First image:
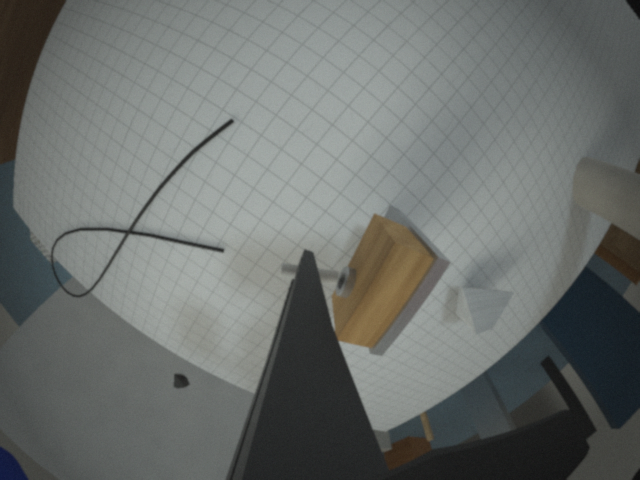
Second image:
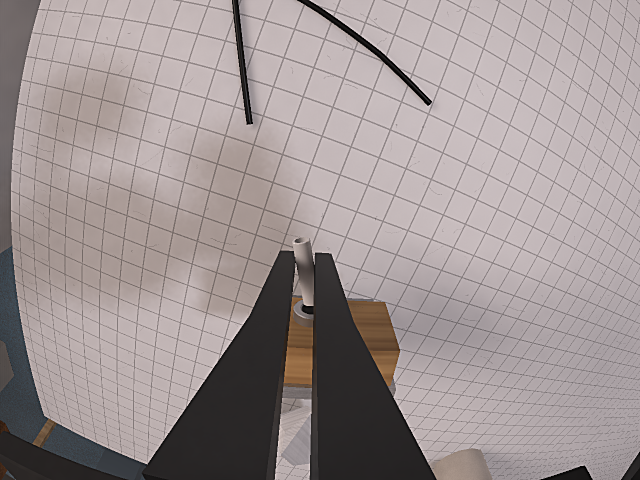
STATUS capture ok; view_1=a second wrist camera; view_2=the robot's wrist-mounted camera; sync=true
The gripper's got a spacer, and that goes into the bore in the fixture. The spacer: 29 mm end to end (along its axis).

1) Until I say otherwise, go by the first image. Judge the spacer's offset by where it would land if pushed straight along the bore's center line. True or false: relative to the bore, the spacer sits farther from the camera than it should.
True
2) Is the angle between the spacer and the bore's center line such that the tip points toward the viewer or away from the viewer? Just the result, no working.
toward
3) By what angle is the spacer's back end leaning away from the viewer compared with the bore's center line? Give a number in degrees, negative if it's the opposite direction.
7.5
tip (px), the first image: [336, 278]
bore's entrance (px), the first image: [341, 280]
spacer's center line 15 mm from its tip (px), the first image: [308, 273]
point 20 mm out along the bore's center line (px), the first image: [304, 268]
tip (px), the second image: [311, 301]
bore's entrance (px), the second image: [312, 307]
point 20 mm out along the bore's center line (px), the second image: [315, 267]
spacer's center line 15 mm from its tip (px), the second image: [306, 271]
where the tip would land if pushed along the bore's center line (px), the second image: [311, 306]
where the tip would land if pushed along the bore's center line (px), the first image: [340, 279]
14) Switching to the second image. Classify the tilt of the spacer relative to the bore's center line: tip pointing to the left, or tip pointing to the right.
right
